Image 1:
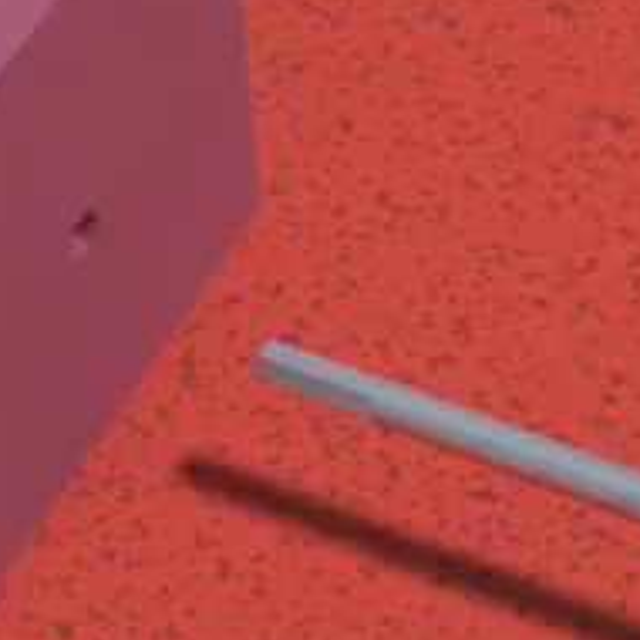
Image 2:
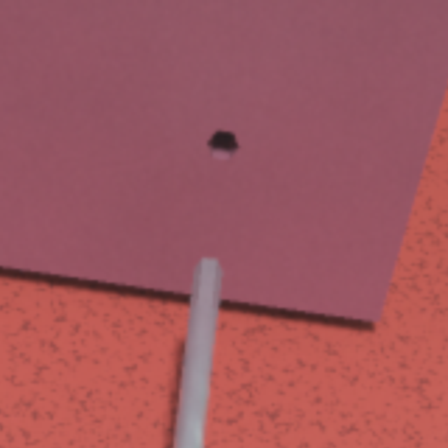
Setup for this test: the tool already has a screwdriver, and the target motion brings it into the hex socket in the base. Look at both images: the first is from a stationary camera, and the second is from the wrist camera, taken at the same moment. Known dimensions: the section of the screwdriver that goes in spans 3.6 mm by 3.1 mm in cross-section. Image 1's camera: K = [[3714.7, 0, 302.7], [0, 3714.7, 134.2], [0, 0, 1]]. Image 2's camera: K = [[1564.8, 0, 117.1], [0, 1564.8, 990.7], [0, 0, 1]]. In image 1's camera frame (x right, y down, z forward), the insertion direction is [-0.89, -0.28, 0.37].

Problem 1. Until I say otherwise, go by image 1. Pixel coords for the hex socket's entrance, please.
(84, 235)
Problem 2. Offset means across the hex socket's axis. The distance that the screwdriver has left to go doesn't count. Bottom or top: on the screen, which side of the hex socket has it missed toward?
bottom
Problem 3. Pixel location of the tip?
(264, 359)
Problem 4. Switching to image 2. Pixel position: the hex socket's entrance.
(223, 145)
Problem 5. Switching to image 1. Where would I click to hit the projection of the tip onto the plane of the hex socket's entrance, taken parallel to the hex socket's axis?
(94, 301)
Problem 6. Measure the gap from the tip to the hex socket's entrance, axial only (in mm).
15.0
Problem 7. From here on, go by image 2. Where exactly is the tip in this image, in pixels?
(208, 269)
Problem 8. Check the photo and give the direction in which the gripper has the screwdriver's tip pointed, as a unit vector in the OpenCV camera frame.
[0.10, -0.85, 0.53]
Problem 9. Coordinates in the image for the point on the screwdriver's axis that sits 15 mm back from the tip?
(200, 342)
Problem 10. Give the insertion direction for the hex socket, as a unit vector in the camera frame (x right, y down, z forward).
[0.07, -0.85, 0.52]
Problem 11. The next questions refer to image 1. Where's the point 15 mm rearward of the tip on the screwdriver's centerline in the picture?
(438, 423)
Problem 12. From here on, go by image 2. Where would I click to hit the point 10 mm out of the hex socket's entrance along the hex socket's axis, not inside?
(220, 190)
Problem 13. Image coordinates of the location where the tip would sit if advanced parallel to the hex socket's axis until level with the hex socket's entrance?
(213, 200)
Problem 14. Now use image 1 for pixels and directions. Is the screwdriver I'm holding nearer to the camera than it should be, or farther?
It's farther than it should be.
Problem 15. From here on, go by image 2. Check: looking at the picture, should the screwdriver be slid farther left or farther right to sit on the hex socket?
Farther right
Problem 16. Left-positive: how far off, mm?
0.8 mm
